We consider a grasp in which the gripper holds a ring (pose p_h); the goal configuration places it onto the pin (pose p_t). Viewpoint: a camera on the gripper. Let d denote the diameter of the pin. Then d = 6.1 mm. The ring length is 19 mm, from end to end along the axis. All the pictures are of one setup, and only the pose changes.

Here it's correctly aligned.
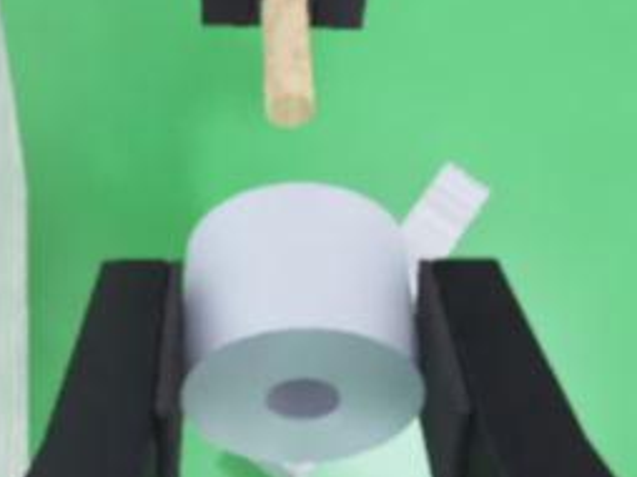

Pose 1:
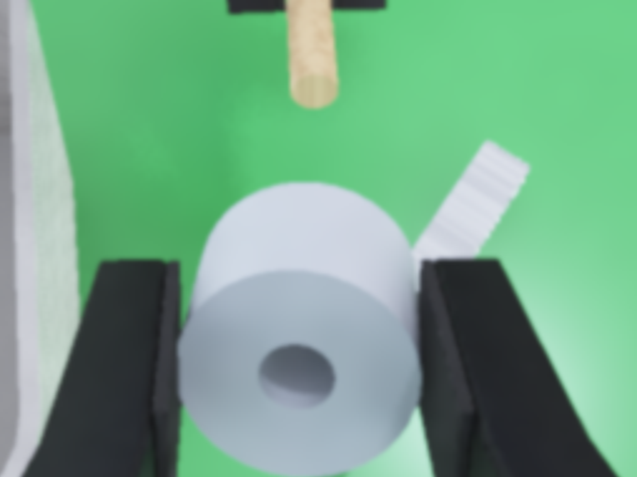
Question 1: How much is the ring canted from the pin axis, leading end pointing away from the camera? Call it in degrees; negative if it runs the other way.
21
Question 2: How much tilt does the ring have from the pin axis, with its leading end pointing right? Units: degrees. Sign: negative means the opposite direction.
5
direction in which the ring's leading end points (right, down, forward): [0.11, -0.35, 0.93]

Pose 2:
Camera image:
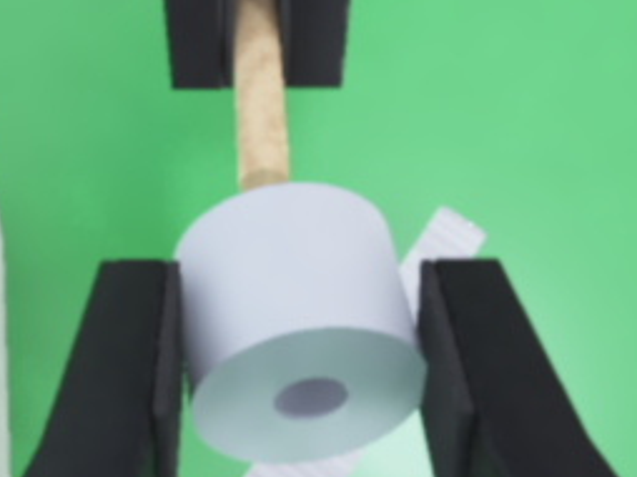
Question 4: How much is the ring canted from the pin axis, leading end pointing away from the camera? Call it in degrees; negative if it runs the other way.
-1
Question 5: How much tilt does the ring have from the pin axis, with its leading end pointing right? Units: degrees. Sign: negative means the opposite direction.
-6
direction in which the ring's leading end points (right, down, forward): [-0.14, -0.65, 0.75]

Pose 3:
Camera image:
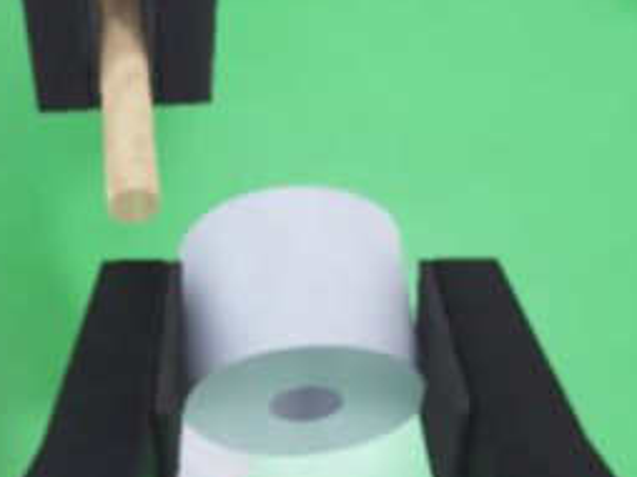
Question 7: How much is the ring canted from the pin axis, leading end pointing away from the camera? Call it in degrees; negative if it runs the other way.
-7
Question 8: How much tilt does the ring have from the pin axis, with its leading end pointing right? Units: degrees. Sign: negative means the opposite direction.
4
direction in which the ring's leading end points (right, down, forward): [-0.07, -0.73, 0.68]

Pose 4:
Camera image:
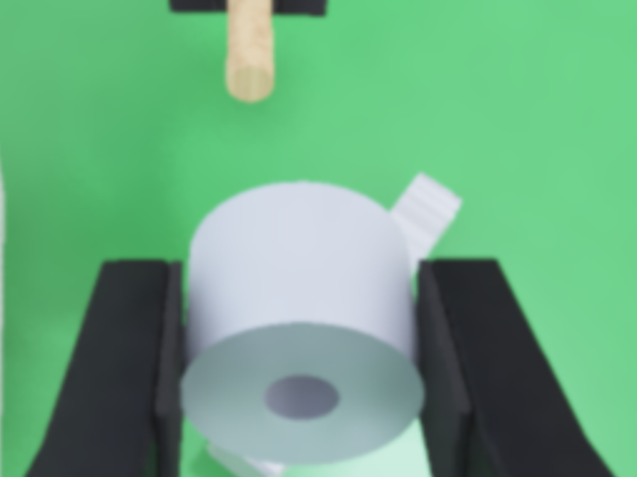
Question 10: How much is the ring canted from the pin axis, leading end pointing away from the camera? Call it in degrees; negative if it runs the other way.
-2
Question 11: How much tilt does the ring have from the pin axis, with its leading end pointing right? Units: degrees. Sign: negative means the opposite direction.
2
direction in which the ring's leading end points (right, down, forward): [0.02, -0.63, 0.78]

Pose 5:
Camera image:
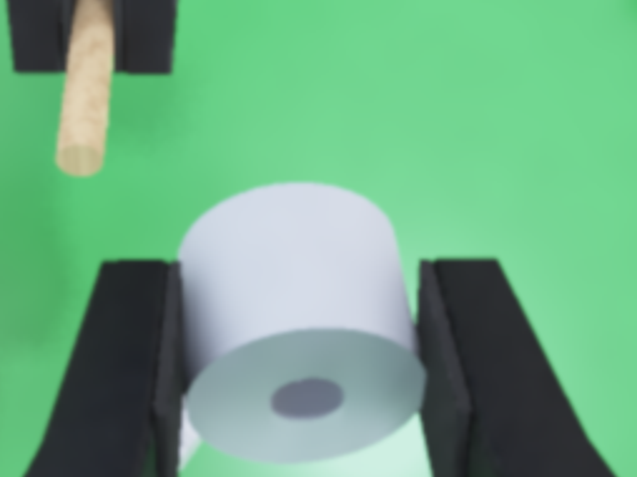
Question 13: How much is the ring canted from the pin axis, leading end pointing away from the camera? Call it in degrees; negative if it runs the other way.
0
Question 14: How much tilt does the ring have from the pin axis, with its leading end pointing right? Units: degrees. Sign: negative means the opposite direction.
-3
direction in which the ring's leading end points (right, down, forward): [-0.09, -0.65, 0.75]

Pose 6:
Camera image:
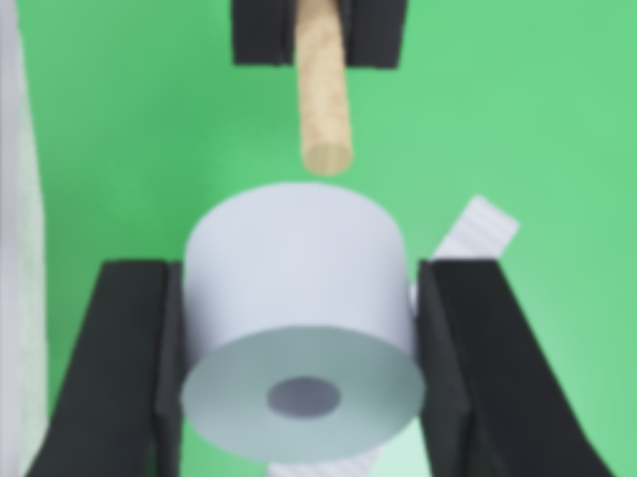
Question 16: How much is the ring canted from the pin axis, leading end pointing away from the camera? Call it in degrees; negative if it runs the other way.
1
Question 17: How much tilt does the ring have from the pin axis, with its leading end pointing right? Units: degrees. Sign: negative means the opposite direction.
-1
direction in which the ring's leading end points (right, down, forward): [-0.02, -0.64, 0.77]

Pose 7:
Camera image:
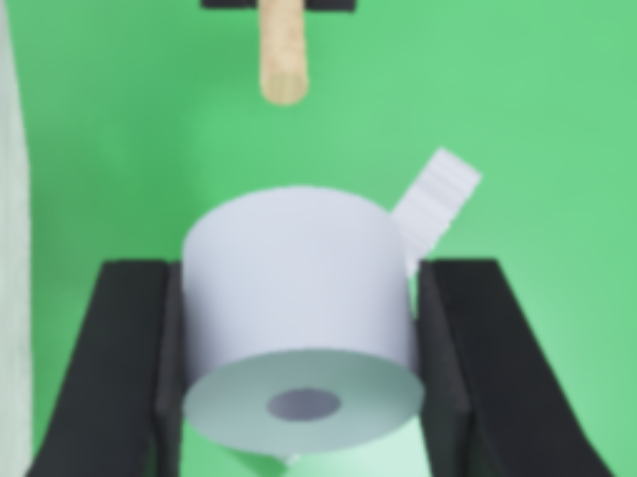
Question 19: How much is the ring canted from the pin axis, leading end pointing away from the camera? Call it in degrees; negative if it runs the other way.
-7
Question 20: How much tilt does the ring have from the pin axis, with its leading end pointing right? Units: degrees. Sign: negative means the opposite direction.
-1
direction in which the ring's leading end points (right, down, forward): [-0.03, -0.74, 0.67]
